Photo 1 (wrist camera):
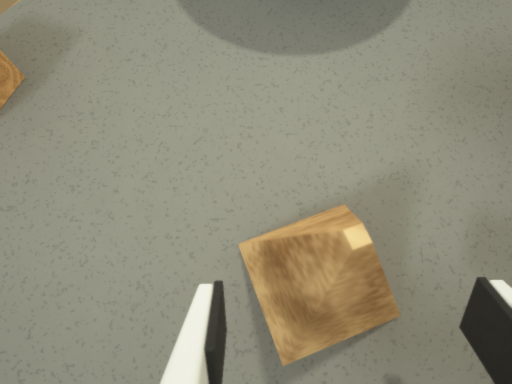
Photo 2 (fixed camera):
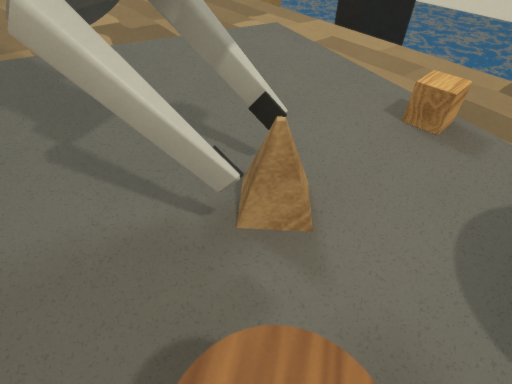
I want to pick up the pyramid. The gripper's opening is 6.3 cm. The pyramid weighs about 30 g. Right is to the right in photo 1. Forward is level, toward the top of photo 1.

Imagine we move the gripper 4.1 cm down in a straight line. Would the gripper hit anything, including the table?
Yes.
